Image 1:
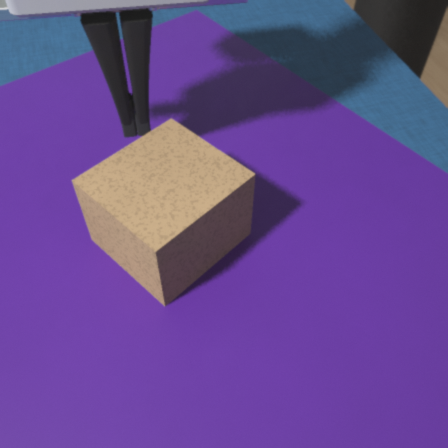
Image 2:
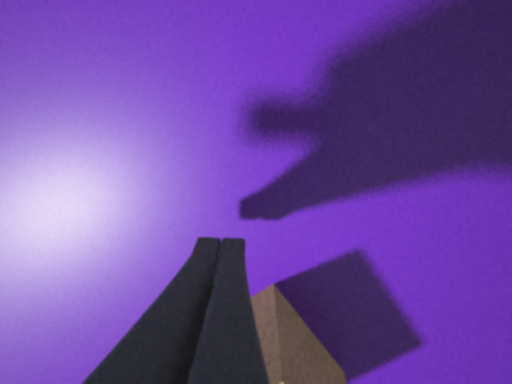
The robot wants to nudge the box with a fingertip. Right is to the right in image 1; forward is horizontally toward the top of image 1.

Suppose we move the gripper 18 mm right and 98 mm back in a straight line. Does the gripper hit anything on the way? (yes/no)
yes
